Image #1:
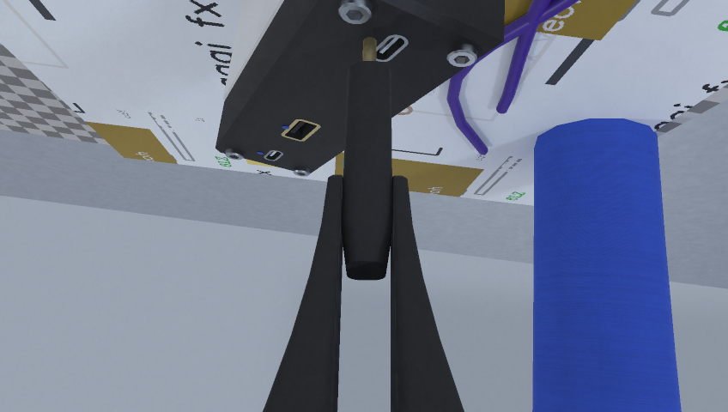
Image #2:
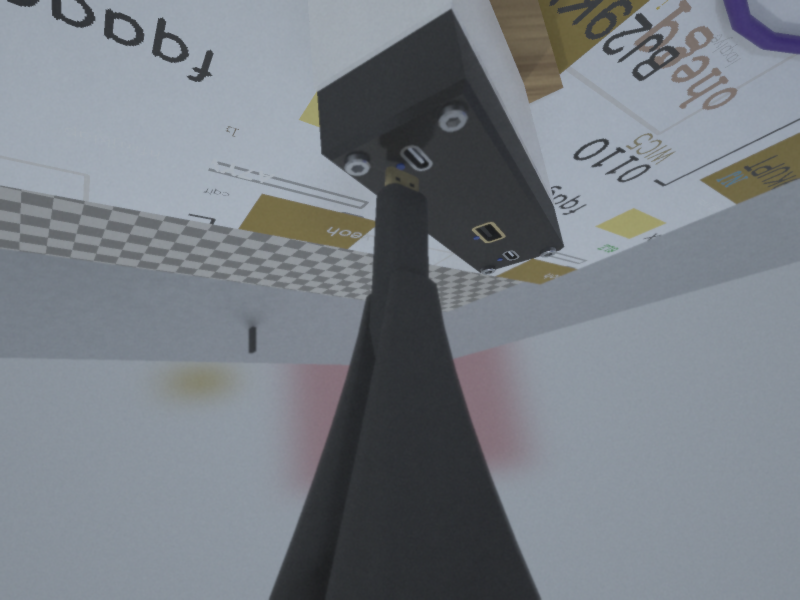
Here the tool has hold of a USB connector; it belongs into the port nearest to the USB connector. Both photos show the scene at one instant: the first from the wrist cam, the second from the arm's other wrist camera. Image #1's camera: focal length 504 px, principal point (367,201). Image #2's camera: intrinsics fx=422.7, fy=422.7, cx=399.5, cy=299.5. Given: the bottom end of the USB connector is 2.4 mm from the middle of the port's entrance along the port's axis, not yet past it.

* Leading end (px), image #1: (369,52)
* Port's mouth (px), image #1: (388,48)
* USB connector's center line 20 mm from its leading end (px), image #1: (368,138)
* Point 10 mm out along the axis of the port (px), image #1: (384,94)
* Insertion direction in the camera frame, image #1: [0.10, -0.95, 0.28]
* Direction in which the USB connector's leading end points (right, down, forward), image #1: [0.01, -0.88, 0.47]
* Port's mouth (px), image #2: (416,158)
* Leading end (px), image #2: (402,174)
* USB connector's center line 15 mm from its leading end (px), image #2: (401,227)
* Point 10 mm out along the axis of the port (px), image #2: (422,197)
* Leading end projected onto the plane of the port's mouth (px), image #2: (401,165)
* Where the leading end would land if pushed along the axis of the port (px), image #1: (370,41)
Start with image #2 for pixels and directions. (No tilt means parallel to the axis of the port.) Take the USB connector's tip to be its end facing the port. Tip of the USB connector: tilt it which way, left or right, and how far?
6.2° to the left
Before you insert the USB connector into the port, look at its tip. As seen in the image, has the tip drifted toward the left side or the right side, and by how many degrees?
The right side, 6.2 degrees
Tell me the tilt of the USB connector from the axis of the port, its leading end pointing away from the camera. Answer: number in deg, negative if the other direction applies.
10.7
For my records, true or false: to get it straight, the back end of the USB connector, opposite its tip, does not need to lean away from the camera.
False
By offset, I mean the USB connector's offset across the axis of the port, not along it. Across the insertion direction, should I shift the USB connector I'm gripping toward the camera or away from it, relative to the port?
I should shift it toward the camera.
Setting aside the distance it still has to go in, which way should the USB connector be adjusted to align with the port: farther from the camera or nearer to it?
Nearer
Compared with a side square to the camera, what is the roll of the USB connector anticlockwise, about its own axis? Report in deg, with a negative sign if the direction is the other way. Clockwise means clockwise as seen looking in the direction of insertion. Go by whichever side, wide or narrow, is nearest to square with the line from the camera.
-30.2
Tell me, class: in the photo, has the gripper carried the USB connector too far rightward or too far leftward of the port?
It has carried it too far leftward.
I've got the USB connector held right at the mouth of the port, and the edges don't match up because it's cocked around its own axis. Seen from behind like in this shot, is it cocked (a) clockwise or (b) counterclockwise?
b
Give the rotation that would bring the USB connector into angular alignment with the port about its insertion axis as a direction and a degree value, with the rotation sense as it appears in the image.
clockwise 28.2 deg
